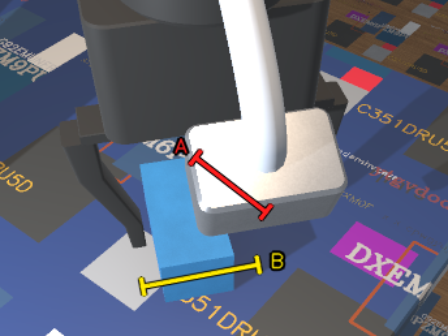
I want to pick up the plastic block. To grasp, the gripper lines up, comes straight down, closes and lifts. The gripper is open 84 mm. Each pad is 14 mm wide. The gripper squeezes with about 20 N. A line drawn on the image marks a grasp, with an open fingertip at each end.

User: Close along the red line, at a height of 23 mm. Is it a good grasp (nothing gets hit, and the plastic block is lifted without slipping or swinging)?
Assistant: No.
